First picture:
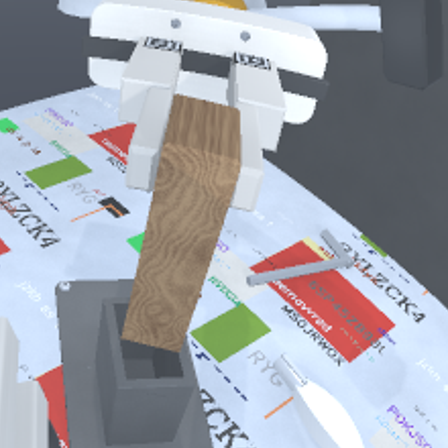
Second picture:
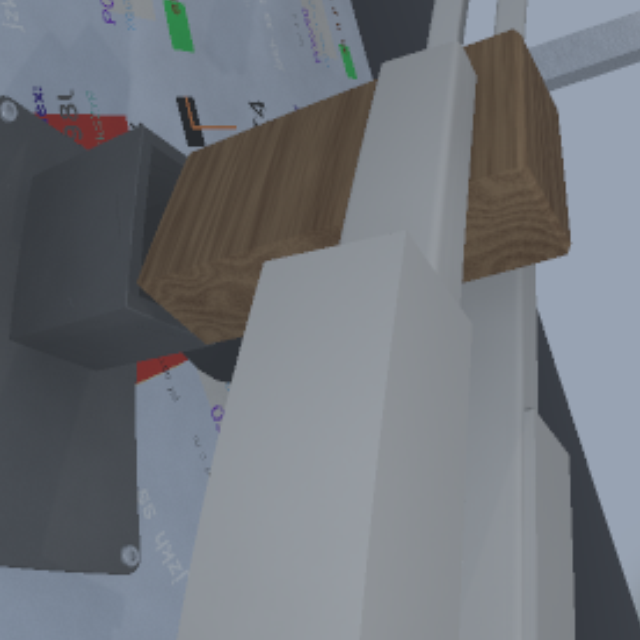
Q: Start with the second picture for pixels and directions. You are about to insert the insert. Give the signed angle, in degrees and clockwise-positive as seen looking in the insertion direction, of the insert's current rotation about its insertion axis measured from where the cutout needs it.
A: +18.4°
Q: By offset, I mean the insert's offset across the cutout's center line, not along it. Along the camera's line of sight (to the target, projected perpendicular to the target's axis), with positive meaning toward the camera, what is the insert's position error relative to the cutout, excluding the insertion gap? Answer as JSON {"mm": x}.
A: {"mm": 6.9}
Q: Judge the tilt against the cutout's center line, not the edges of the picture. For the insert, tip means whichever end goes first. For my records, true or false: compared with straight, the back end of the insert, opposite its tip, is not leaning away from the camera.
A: True
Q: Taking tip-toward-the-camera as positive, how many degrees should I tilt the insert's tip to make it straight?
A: 2.9 degrees
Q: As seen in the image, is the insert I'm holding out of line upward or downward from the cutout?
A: downward
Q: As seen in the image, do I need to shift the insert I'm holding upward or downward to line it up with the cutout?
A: upward
